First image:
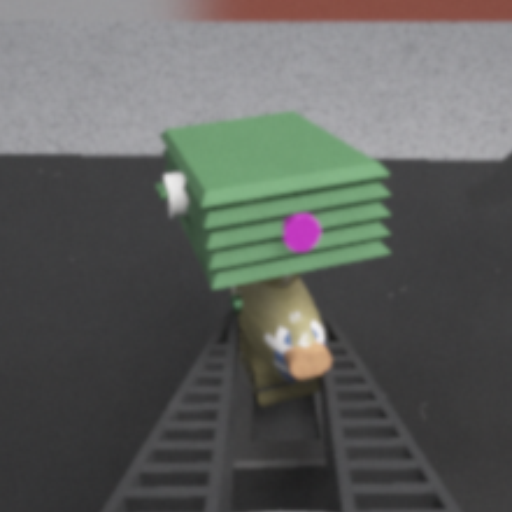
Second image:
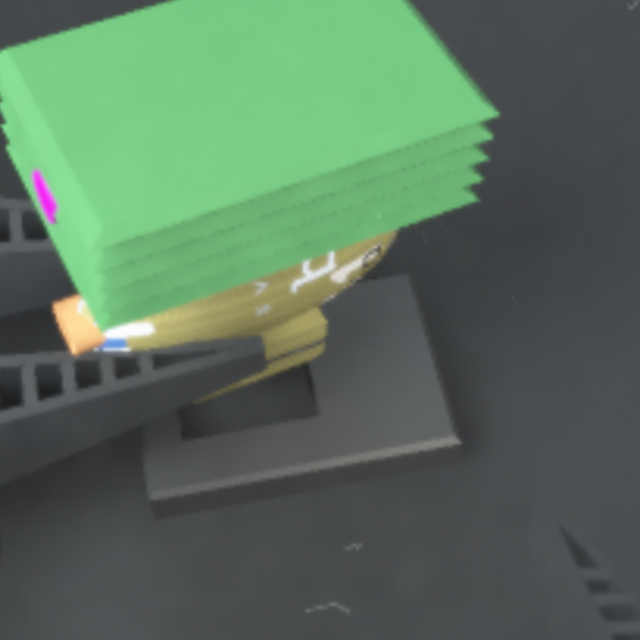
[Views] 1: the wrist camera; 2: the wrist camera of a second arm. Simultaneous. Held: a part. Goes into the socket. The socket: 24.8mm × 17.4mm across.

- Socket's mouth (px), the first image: (284, 407)
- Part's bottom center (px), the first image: (278, 375)
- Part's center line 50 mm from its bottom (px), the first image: (262, 196)
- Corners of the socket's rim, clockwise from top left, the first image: (252, 378), (312, 376), (320, 439), (252, 441)
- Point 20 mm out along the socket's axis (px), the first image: (283, 348)
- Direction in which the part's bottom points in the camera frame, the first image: [0.07, 0.91, 0.42]
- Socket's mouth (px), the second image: (243, 386)
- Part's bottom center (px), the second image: (236, 347)
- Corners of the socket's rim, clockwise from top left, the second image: (168, 358), (301, 334), (320, 415), (182, 441)
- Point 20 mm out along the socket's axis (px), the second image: (236, 328)
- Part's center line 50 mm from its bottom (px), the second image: (241, 141)
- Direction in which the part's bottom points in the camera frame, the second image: [-0.03, 0.54, 0.84]
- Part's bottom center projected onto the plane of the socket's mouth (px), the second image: (240, 380)
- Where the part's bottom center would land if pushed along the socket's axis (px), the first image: (279, 408)

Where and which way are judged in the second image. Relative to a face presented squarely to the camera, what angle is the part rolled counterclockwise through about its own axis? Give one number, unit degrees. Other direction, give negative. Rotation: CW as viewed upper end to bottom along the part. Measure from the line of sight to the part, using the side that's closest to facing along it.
26

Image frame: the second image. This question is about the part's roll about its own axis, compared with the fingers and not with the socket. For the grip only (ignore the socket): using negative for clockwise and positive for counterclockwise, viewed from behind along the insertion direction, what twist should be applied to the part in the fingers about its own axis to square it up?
-16°

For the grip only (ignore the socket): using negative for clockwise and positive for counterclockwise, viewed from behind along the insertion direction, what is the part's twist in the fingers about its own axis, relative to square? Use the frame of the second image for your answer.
16°

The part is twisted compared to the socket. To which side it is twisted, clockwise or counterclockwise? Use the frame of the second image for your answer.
Counterclockwise

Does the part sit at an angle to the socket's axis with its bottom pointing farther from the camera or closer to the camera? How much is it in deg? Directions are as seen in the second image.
Closer, 4°

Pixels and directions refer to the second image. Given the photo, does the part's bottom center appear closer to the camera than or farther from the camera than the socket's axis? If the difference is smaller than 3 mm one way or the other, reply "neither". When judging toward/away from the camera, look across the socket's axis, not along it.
neither
